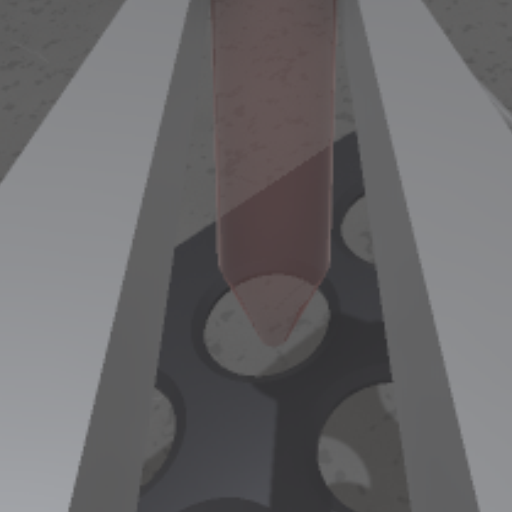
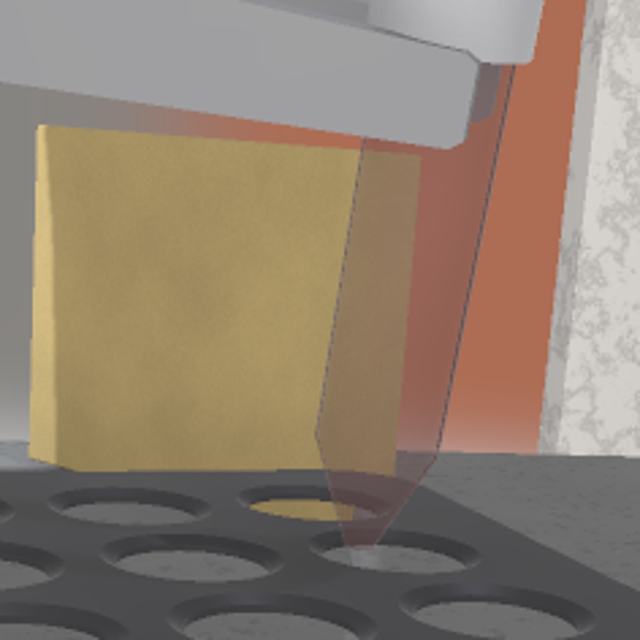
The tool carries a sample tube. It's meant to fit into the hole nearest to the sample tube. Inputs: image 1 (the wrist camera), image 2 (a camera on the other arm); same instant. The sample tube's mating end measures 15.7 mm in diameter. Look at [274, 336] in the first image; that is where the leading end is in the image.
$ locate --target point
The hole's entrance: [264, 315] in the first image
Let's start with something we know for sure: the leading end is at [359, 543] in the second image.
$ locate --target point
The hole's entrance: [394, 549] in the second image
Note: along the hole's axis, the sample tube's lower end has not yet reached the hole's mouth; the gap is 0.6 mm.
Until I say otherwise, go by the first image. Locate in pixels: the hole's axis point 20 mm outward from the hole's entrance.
[238, 217]

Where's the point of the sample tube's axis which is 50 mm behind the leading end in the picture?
[274, 24]

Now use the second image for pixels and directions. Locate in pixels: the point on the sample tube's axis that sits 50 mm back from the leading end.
[428, 156]

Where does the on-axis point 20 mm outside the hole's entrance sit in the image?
[408, 396]

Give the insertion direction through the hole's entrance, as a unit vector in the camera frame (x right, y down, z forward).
[-0.08, 0.96, 0.25]

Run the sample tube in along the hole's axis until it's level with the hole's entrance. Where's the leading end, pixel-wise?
[358, 547]

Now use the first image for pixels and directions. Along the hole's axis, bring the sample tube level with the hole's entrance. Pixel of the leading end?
[274, 339]

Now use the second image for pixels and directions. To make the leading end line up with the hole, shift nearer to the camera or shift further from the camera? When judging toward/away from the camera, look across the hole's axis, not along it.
further

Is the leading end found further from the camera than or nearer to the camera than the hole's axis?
nearer

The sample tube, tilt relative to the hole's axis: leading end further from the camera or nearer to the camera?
further

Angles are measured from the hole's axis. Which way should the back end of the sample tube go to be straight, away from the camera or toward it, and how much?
Away from the camera, 11.5 degrees.

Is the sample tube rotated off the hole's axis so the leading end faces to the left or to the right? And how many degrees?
left, 5.2°

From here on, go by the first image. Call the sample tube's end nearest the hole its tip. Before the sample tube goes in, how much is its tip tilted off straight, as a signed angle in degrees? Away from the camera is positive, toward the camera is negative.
-5.0°

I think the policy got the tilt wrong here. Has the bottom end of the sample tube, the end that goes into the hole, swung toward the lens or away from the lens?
toward
